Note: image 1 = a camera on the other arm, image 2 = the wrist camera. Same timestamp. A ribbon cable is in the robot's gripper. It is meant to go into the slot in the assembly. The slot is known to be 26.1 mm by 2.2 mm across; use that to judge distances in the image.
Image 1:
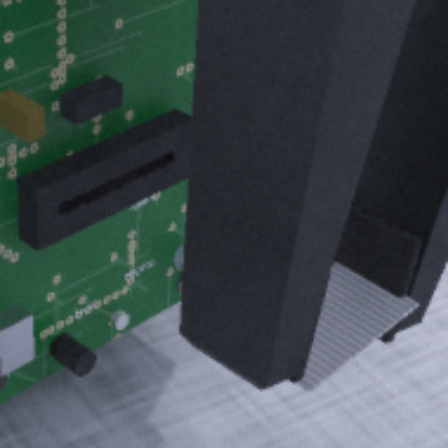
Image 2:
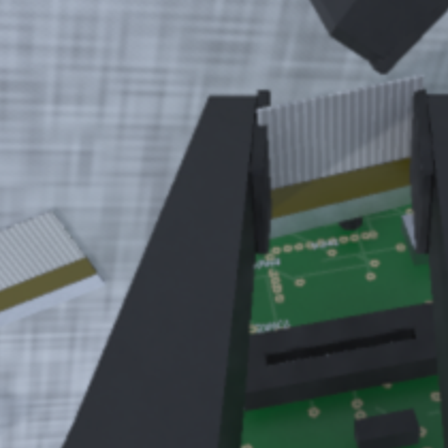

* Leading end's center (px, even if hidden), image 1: (240, 268)
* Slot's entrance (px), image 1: (119, 182)
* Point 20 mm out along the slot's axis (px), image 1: (204, 233)
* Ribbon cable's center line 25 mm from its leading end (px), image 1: (366, 346)
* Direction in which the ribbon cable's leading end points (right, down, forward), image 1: [-0.71, -0.42, 0.57]
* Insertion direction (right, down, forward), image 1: [-0.71, -0.41, 0.57]
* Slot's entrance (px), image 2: (341, 345)
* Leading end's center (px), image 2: (342, 218)
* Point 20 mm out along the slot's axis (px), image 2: (341, 266)
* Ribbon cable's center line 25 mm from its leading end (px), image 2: (342, 92)
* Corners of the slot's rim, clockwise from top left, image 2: (265, 354), (413, 327), (416, 337), (267, 364)
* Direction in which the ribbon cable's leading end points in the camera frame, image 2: [0.00, 0.81, 0.59]
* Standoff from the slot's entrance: 28.7 mm
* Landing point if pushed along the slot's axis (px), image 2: (343, 336)
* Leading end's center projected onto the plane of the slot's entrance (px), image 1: (116, 193)
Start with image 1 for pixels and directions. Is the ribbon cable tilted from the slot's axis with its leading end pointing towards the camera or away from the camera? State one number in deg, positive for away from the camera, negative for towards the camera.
0
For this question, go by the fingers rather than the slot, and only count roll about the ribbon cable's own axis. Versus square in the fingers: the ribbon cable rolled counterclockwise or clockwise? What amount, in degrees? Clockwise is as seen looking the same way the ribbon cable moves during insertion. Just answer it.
Counterclockwise, 19°
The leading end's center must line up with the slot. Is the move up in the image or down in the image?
Up
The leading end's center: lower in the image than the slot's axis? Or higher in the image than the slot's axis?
Lower
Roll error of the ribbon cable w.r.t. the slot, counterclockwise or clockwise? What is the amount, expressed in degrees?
Counterclockwise, 6°
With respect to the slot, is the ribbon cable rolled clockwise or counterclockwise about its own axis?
Counterclockwise
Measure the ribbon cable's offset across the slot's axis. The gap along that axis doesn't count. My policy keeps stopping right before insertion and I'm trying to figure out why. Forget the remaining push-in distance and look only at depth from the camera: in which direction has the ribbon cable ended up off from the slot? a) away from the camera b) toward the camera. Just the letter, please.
a
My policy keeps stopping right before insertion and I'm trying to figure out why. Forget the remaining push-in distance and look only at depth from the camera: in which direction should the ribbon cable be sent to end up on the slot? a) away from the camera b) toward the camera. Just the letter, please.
b
